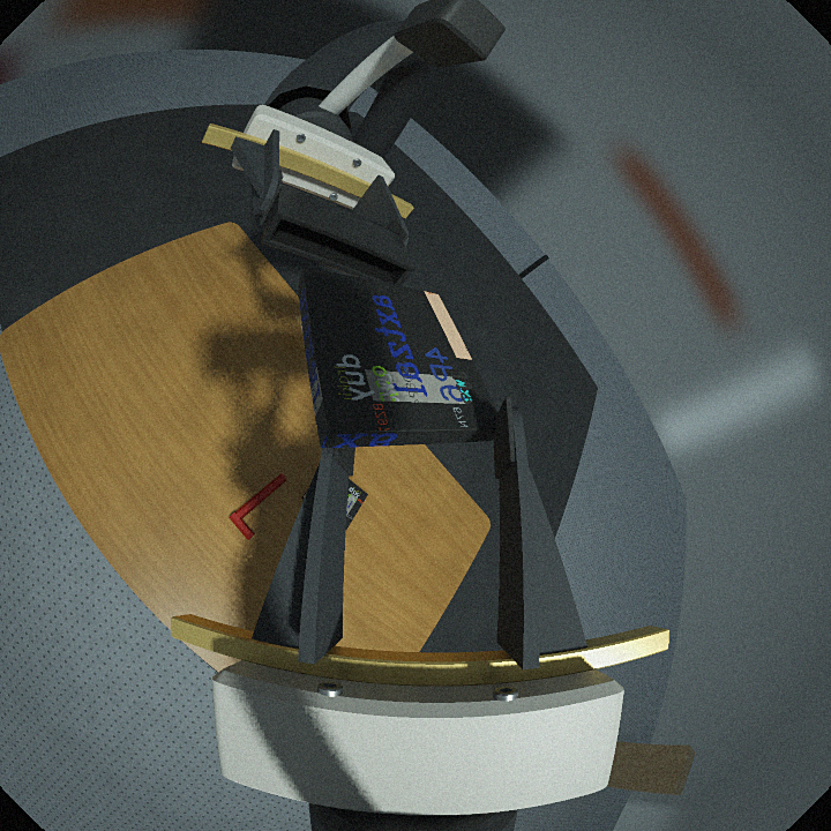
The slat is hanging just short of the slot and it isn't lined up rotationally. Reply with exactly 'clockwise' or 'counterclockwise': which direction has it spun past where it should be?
counterclockwise
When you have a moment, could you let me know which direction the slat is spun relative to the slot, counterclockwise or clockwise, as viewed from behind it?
Counterclockwise
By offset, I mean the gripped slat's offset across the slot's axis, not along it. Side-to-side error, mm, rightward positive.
6.9 mm
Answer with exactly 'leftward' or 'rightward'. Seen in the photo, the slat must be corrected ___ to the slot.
leftward
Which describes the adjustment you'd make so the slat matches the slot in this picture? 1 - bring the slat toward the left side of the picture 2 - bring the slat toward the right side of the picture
1
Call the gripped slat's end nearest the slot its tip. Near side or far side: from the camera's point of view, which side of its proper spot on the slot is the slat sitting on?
Far side
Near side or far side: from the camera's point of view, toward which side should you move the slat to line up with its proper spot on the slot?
Near side
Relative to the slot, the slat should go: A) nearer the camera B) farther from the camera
A
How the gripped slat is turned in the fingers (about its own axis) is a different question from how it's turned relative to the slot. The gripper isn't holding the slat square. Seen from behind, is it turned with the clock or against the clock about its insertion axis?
It's turned with the clock.
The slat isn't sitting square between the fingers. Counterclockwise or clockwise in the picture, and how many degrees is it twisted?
Clockwise, 29°
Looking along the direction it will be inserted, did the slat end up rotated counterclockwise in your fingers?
No
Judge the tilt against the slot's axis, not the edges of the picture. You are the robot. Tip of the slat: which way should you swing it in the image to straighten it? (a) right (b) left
a
